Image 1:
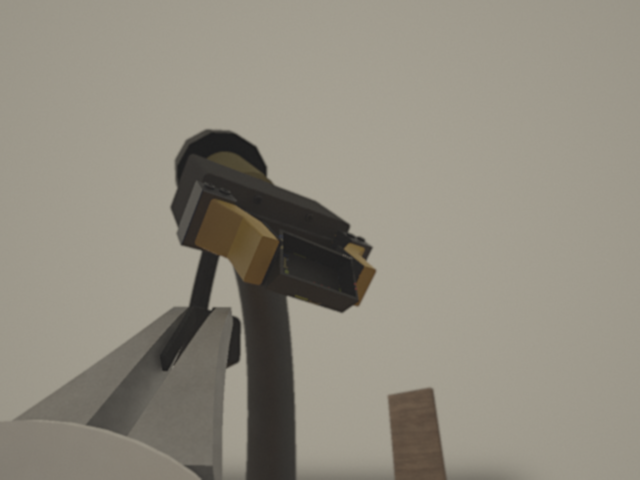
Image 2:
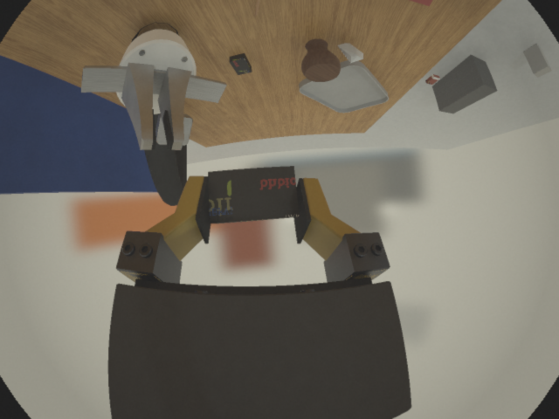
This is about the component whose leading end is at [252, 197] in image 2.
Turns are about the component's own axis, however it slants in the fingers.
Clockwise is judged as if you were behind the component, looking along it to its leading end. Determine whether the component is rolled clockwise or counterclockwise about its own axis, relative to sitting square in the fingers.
counterclockwise
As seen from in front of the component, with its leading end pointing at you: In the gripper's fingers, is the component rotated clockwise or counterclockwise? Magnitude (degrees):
clockwise, 5.1°
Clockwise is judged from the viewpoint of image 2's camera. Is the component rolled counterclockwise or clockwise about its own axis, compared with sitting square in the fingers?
counterclockwise
